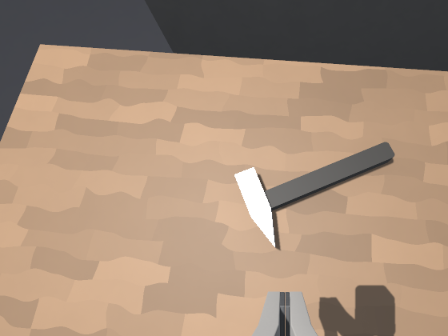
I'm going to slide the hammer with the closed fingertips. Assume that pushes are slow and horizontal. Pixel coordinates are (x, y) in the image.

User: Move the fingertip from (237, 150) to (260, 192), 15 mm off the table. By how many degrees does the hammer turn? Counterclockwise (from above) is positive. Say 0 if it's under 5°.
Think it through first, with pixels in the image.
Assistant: In the image, it goes mostly down.
The center of mass is at (264, 199).
The push's line passes through the center of mass.
Pushing down, through the center of mass, slides it with almost no turn.
Answer: 0
